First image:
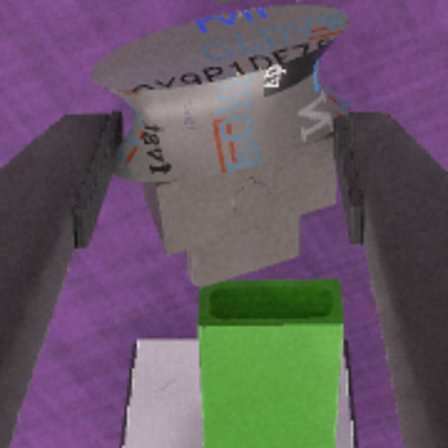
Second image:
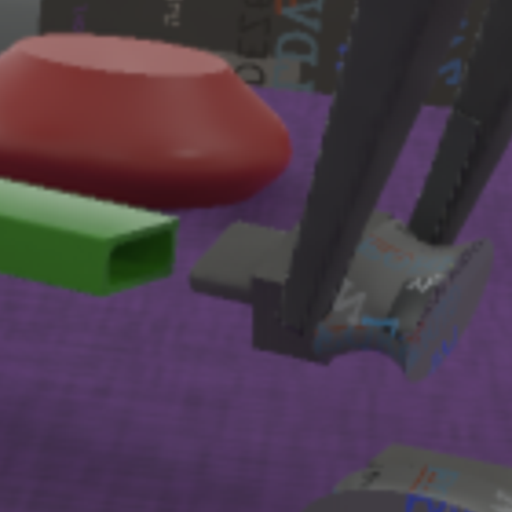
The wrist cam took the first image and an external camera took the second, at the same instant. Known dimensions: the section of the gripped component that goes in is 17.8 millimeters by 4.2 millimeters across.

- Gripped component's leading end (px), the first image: [245, 263]
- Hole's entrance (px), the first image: [270, 302]
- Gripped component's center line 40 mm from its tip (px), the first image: [223, 45]
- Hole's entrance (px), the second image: [140, 257]
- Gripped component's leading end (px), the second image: [213, 255]
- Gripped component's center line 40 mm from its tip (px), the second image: [450, 308]
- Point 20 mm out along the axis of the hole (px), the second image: [252, 282]
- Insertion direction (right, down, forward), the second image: [-0.87, -0.18, 0.45]
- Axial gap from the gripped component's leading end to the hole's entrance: 11 mm
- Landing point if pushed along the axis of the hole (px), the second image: [154, 242]
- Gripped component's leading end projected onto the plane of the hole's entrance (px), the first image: [246, 311]
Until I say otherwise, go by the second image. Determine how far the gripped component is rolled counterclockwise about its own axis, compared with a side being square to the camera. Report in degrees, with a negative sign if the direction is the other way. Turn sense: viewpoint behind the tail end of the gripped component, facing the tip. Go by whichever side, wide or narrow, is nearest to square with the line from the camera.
34
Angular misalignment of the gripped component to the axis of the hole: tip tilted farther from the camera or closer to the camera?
Closer
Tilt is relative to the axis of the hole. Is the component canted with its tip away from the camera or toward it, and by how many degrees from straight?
Tip toward the camera, 4°
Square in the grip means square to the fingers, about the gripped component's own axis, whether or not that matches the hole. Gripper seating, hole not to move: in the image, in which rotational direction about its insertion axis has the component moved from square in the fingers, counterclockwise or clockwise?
Counterclockwise
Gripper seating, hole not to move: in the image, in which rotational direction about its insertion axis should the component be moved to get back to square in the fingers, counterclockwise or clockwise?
Clockwise
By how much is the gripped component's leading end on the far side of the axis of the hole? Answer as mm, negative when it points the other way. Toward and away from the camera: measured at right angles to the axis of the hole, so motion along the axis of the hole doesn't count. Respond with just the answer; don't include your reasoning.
3
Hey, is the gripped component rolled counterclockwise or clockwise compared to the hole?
Counterclockwise
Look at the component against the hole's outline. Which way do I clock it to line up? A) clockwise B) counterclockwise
A
